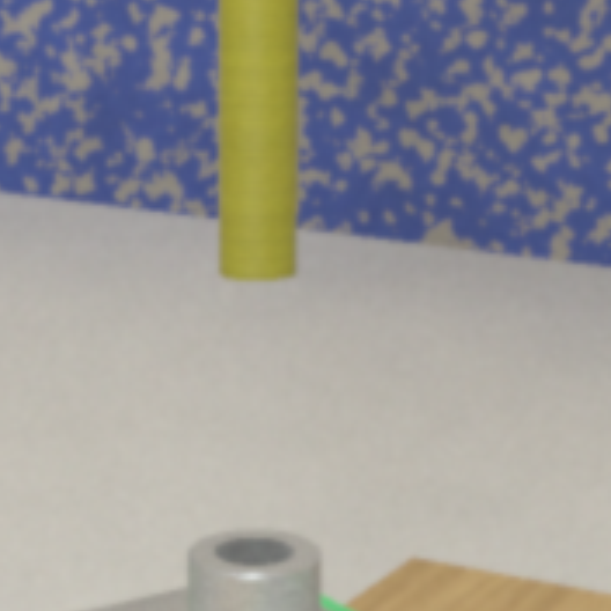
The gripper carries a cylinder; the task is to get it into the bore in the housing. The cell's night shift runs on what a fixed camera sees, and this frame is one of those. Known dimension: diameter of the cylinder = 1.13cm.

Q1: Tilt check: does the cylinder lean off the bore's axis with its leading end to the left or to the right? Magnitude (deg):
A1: 0.7 deg right

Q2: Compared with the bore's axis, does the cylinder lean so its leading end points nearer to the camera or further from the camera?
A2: Nearer
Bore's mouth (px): x=254, y=551
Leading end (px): x=258, y=273
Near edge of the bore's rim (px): x=254, y=565
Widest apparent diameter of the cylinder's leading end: 78 px
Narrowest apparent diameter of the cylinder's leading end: 16 px
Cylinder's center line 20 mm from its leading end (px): x=258, y=136
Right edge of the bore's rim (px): x=294, y=551
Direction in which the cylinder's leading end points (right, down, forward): [0.04, 0.93, 0.36]
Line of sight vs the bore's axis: 69.4 deg
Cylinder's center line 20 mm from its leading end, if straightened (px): x=260, y=138
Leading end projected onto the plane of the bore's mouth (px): x=254, y=547
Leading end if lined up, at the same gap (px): x=257, y=276
